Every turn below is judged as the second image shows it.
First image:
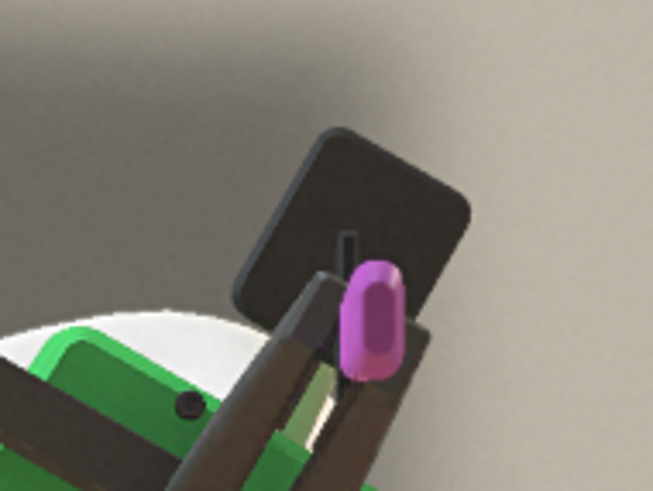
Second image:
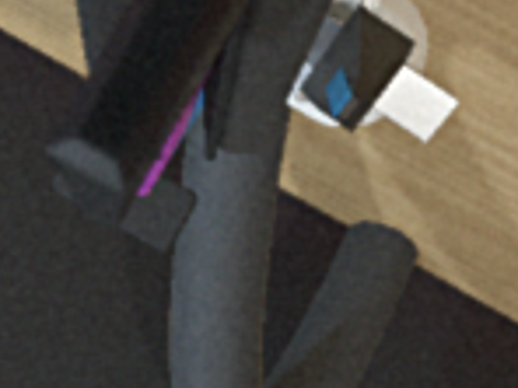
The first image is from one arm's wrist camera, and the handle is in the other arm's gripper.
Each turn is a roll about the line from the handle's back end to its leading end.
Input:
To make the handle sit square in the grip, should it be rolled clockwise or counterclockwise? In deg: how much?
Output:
counterclockwise, 30 degrees
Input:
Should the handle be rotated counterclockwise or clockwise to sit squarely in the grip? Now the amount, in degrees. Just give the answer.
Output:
counterclockwise, 30 degrees
